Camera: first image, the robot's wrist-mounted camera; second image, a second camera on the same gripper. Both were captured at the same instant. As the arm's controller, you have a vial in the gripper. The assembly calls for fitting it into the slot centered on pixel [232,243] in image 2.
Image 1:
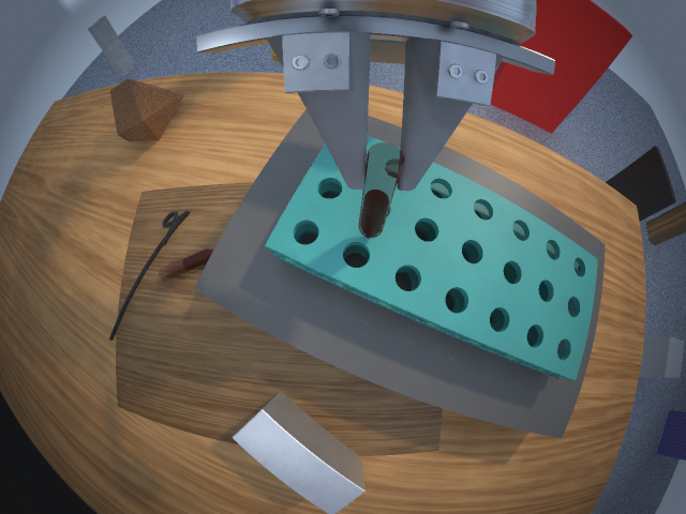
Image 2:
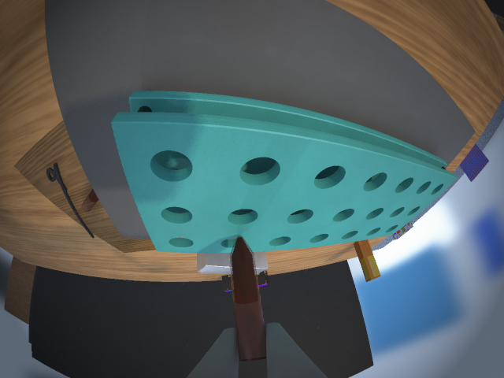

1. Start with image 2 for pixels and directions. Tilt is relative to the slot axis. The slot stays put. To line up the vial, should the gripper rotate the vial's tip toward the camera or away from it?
Rotate the tip 6° toward the camera.

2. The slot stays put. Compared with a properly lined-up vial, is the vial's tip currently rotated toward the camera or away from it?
The tip is rotated 6° away from the camera.

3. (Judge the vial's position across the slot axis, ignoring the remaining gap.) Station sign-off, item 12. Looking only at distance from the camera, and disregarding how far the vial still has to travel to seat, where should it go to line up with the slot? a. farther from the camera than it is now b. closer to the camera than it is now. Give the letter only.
a

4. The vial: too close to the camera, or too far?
Too close
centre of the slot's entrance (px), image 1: (356, 254)
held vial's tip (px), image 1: (368, 236)
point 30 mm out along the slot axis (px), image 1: (360, 234)
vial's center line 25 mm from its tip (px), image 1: (374, 210)
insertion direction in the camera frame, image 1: [0.00, 0.26, 0.97]
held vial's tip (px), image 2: (239, 236)
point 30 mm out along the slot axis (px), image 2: (238, 295)
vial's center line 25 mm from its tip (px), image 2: (244, 283)
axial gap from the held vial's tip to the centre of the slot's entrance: 1.3 mm
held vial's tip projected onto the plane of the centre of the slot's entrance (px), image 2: (239, 234)
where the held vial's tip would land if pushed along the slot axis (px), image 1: (368, 237)

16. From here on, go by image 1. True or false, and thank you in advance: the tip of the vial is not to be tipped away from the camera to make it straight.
False

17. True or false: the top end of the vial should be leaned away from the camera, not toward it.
False
